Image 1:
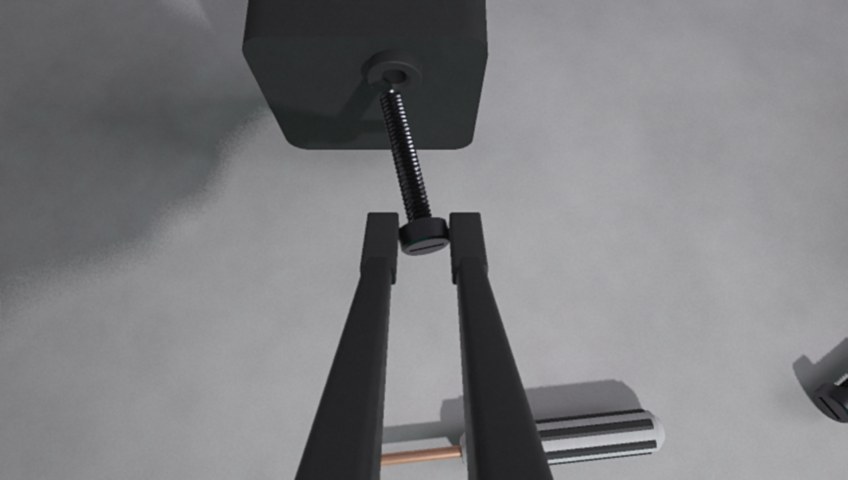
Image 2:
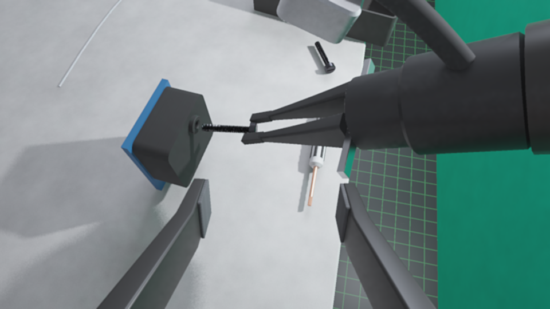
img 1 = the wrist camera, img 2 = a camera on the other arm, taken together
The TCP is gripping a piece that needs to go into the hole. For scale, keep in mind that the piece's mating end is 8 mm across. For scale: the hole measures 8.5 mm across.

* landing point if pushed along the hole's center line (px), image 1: [391, 79]
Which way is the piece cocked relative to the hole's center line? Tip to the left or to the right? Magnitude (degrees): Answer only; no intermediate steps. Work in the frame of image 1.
13° left
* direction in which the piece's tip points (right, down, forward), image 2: [-1.00, -0.05, 0.07]
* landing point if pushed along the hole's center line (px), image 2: [196, 126]
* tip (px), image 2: [202, 127]
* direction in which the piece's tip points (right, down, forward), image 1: [-0.22, -0.92, 0.31]
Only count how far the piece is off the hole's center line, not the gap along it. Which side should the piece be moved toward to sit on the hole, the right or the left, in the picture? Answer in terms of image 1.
right
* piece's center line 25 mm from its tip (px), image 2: [228, 128]
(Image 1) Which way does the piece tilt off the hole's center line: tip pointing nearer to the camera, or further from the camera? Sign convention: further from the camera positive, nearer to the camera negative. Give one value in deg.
1
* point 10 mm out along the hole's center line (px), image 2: [206, 127]
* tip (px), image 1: [390, 96]
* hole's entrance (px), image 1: [394, 79]
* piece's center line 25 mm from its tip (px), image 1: [406, 163]
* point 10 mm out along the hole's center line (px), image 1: [393, 106]
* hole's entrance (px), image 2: [197, 125]
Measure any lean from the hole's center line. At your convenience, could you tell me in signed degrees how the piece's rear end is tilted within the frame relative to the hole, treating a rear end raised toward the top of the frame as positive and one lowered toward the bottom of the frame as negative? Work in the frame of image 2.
+11°
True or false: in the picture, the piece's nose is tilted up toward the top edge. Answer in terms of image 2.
False
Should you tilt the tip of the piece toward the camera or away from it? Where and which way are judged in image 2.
away
